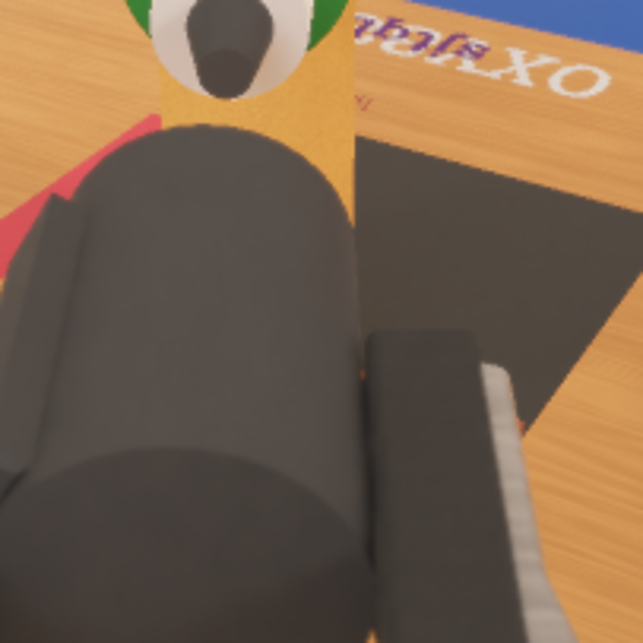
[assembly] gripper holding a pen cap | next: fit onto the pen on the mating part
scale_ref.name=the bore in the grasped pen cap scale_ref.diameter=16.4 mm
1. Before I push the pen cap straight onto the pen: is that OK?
Yes. It's lined up and straight, so push it straight on.
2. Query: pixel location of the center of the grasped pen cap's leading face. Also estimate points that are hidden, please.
(207, 251)
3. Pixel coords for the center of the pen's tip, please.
(225, 74)
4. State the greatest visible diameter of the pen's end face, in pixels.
56
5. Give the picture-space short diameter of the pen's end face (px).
50
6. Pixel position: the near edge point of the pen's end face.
(228, 49)
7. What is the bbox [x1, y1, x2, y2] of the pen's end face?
[197, 49, 253, 99]
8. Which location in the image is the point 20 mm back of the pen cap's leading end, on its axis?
(190, 442)
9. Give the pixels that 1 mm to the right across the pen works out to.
11.9
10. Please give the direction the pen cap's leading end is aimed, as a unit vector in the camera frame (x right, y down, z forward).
[0.02, -0.47, 0.88]
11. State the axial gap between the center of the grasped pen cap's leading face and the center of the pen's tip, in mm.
27.4
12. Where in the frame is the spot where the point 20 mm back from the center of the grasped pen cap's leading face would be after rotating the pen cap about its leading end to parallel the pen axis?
(189, 442)
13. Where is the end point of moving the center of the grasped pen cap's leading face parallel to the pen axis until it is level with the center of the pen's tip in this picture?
(224, 73)
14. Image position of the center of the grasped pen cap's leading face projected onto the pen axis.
(208, 253)
